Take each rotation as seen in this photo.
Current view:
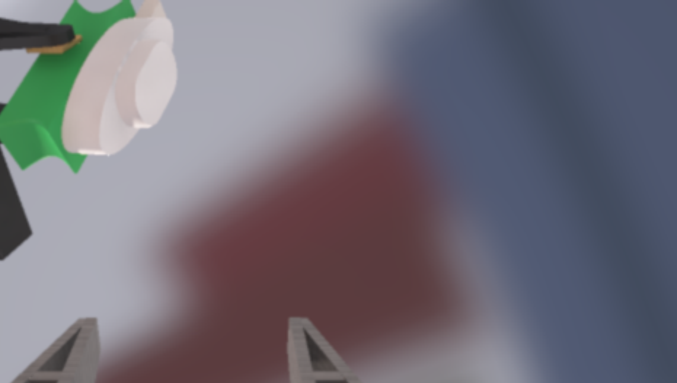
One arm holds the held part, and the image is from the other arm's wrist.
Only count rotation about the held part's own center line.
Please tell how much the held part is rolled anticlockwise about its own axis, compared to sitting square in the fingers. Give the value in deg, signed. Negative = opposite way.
20
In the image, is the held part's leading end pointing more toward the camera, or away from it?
toward
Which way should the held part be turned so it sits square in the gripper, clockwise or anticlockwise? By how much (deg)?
20° clockwise
